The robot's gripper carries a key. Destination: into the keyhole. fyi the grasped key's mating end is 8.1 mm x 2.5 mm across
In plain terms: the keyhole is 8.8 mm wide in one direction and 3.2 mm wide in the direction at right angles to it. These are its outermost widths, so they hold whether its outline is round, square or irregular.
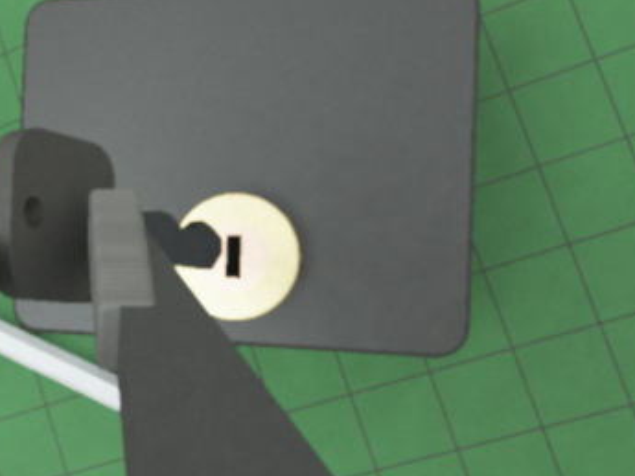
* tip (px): (215, 246)
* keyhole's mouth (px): (233, 256)
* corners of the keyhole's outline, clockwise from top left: (226, 234), (242, 234), (240, 279), (224, 278)
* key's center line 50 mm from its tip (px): (14, 211)

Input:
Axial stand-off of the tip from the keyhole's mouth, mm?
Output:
Hard to tell from nearly end-on: roughly 28 to 49 mm. A look from the side would help.
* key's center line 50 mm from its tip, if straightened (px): (144, 232)
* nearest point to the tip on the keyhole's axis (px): (199, 251)
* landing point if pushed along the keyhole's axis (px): (247, 252)

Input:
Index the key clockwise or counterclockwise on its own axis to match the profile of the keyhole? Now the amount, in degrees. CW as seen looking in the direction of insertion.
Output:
clockwise, 2.0°

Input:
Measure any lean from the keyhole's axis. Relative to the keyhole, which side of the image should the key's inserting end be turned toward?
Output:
Left

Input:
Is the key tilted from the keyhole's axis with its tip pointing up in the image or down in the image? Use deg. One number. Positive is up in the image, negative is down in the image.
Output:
-3.4

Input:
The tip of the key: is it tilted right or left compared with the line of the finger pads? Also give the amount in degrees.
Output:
right, 39.1°

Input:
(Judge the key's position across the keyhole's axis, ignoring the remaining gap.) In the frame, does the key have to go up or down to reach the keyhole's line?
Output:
It has to go down in the frame.
